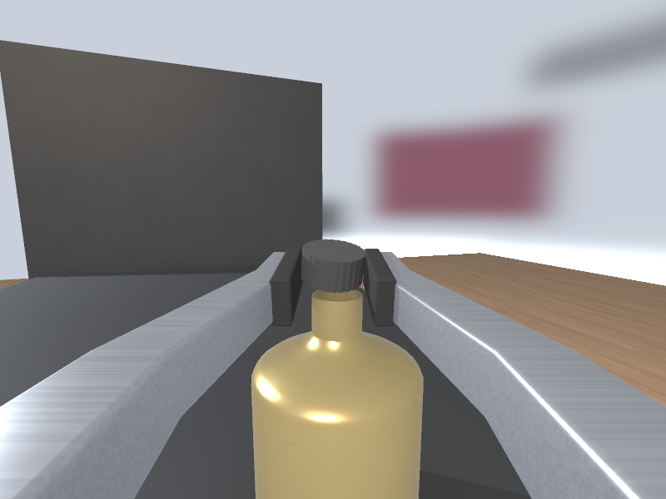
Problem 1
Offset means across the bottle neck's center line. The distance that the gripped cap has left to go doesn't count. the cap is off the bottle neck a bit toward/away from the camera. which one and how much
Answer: away, 3.0 mm
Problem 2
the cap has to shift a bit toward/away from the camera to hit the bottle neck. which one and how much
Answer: toward, 3.0 mm
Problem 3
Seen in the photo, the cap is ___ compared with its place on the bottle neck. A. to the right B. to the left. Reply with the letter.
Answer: B
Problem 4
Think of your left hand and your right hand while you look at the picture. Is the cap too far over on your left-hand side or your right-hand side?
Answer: It's too far over on the left-hand side.
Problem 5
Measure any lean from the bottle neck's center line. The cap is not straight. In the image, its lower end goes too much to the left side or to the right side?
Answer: left
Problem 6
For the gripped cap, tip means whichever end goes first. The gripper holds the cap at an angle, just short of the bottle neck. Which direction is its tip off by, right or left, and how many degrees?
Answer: Left, 5.3 degrees
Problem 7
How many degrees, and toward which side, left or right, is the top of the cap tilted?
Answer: 5.3 degrees, right
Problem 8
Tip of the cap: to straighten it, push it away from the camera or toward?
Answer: Toward
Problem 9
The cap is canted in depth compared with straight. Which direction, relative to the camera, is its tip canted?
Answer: Away from the camera
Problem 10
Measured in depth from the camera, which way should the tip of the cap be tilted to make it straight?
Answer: Toward the camera
